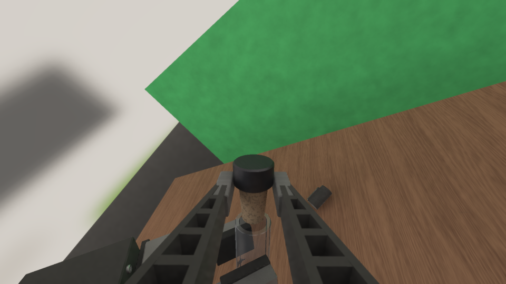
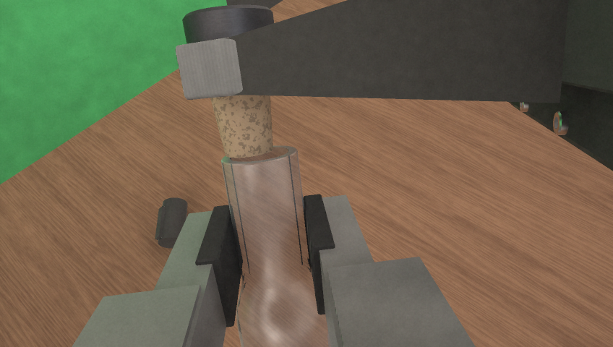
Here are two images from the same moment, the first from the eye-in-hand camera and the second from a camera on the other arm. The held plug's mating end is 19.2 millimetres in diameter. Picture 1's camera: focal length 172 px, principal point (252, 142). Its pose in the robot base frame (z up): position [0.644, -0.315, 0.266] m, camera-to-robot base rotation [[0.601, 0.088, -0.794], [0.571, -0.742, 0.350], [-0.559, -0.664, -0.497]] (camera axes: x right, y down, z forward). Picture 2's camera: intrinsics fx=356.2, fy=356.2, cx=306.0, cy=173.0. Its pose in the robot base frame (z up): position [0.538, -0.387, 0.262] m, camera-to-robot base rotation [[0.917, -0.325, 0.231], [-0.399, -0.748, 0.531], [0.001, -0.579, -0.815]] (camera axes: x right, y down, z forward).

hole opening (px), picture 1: (253, 220)
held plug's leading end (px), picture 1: (253, 216)
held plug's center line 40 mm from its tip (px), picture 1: (253, 165)
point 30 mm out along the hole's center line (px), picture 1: (253, 182)
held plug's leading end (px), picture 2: (249, 151)
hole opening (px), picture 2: (259, 153)
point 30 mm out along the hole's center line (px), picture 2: (245, 59)
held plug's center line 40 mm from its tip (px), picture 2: (229, 23)
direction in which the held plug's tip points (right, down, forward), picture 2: [0.11, 0.96, 0.27]
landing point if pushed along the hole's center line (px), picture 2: (249, 154)
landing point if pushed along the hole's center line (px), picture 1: (253, 216)
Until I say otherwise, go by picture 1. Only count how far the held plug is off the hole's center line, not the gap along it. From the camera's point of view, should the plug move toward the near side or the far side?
Toward the near side.
